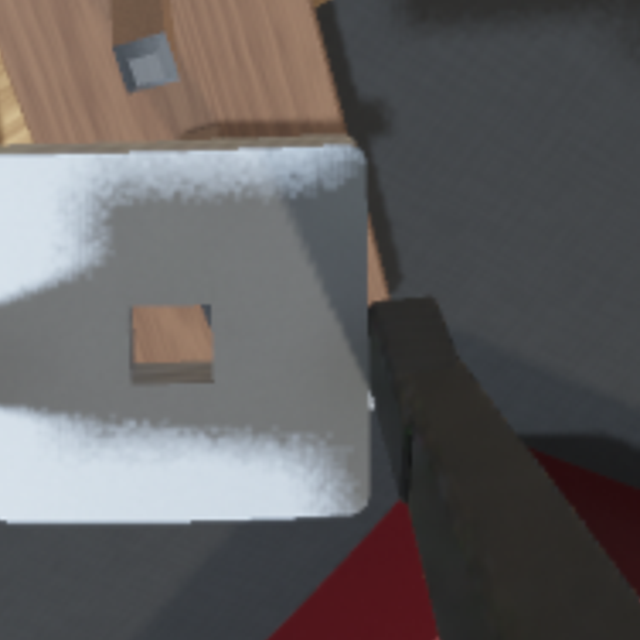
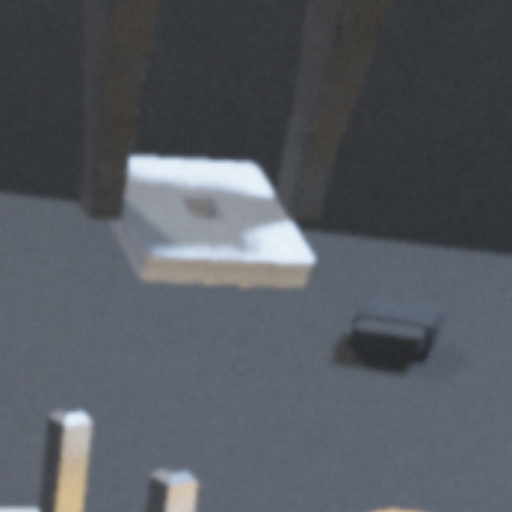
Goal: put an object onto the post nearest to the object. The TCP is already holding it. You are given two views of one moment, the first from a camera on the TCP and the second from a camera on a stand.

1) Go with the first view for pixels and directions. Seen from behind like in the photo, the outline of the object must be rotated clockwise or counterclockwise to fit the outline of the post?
counterclockwise

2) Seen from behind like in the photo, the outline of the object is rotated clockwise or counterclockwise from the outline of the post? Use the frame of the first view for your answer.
clockwise

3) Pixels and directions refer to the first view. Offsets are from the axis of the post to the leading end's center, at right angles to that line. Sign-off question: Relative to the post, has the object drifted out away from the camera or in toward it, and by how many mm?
Out away from the camera, 2.9 mm

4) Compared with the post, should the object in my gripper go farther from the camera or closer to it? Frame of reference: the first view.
It should go closer to the camera.

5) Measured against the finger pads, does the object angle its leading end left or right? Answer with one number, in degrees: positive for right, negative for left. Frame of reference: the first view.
3

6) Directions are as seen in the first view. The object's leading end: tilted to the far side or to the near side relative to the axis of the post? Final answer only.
far side

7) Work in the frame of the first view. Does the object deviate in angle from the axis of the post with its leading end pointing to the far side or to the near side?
far side

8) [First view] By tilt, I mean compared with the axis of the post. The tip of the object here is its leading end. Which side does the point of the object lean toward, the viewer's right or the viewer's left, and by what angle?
The viewer's right, 4°
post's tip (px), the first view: (146, 69)
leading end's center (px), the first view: (173, 325)
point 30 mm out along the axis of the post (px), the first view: (154, 186)
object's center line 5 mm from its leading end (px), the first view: (171, 341)
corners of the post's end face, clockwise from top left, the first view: (128, 60), (156, 52), (164, 77), (136, 85)
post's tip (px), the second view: (174, 470)
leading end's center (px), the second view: (194, 233)
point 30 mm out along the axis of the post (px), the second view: (191, 338)
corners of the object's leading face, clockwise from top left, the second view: (87, 181), (245, 189), (305, 288), (139, 281)
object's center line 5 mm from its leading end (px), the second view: (201, 213)
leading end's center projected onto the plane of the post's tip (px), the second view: (165, 465)
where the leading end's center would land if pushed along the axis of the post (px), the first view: (154, 88)

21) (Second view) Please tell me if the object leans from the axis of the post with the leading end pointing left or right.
left
